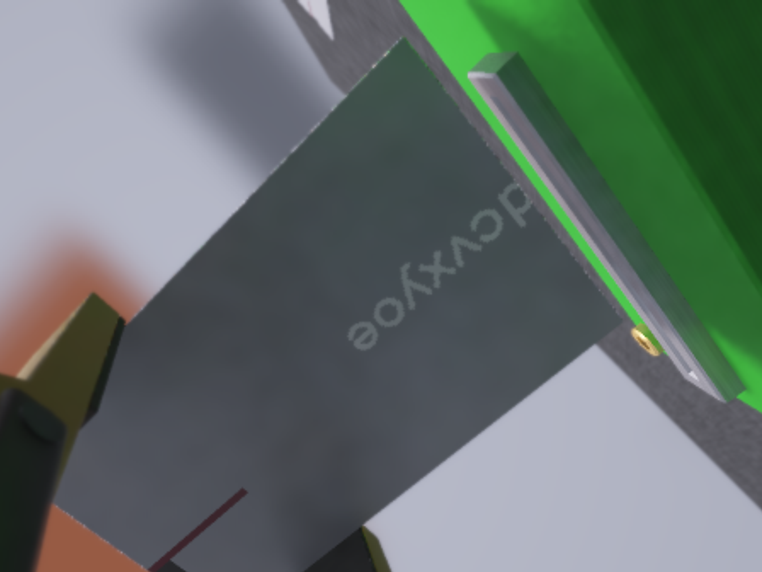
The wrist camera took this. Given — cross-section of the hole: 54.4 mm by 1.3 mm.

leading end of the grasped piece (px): (524, 192)
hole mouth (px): (603, 251)
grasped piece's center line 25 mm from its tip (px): (385, 315)
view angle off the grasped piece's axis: 79°
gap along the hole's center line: 3 mm
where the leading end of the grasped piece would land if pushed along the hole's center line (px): (543, 175)

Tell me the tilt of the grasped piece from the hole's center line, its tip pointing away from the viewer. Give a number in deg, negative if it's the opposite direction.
-1

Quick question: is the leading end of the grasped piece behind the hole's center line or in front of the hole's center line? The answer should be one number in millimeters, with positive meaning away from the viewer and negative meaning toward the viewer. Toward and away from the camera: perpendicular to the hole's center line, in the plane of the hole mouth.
-4

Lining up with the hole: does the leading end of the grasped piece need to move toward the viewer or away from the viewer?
away

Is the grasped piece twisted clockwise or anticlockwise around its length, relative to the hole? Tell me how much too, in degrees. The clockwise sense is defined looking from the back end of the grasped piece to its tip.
0°
